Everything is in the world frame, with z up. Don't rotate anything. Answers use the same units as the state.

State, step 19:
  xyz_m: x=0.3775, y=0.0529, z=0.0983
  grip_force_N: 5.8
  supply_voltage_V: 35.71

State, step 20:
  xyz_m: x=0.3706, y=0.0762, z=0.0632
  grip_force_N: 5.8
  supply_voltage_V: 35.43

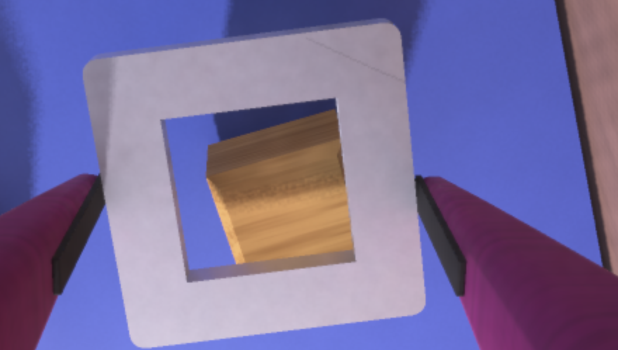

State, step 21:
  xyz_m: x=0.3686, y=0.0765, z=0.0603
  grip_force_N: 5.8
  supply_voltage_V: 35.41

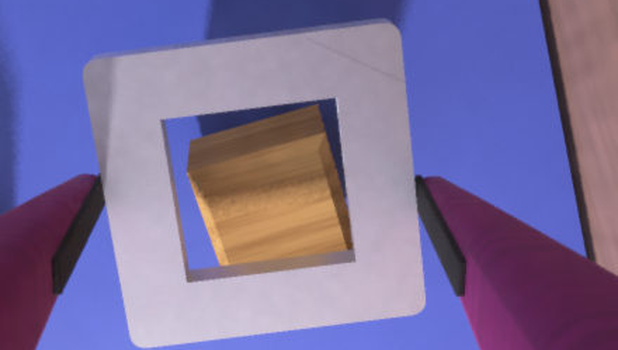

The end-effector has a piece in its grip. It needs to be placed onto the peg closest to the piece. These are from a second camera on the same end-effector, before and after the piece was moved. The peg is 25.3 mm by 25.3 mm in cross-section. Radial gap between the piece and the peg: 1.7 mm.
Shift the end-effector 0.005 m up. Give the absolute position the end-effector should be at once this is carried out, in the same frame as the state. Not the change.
x=0.3686, y=0.0765, z=0.0653
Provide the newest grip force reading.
5.8 N
